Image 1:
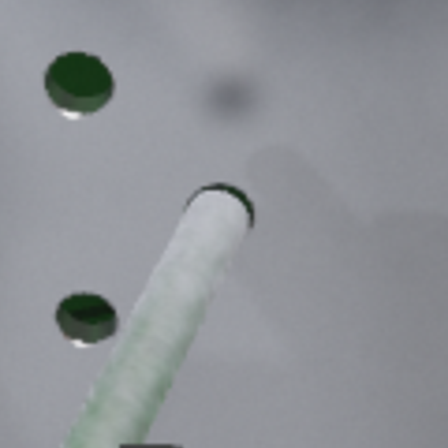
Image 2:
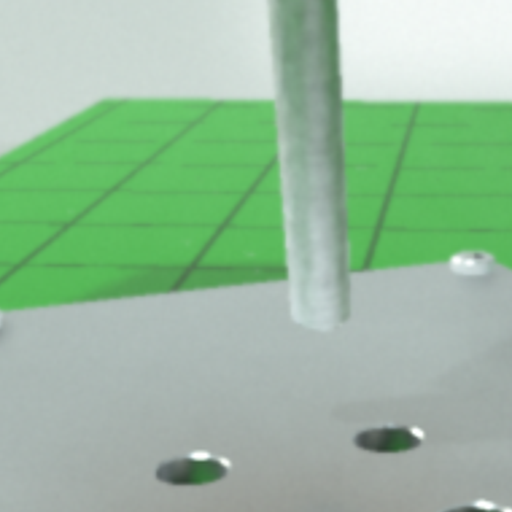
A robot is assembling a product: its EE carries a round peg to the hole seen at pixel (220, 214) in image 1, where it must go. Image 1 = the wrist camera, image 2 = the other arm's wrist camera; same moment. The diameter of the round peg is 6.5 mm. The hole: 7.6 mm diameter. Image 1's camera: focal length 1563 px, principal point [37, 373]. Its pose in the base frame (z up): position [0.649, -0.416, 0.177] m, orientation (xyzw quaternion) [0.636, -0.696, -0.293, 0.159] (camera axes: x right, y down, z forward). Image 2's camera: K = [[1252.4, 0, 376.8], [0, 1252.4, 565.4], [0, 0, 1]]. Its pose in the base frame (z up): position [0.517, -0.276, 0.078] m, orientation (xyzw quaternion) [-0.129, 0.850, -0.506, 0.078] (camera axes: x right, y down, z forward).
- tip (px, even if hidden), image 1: [221, 212]
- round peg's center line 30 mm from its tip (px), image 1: [125, 399]
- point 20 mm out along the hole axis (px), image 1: [208, 316]
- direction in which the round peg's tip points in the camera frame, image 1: [0.37, -0.64, 0.67]
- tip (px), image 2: [321, 319]
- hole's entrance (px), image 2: [387, 438]
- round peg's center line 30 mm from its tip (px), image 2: [305, 38]
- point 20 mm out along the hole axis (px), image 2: [387, 259]
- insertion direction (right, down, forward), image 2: [0.00, 0.88, 0.48]
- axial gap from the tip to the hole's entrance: 12.4 mm
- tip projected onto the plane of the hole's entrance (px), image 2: [324, 425]
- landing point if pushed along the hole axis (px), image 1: [227, 152]
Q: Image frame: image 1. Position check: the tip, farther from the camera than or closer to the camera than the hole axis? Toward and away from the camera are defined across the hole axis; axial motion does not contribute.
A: closer
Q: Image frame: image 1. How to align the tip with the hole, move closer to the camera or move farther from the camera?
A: farther
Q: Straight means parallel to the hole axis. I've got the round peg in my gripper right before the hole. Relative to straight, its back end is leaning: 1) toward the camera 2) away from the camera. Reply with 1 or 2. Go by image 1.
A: 2
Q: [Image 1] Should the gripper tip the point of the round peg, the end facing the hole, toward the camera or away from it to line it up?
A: Away from it
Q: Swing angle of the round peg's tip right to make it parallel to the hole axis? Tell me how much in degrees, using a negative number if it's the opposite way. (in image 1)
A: -12.9
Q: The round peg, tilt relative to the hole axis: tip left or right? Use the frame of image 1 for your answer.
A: right
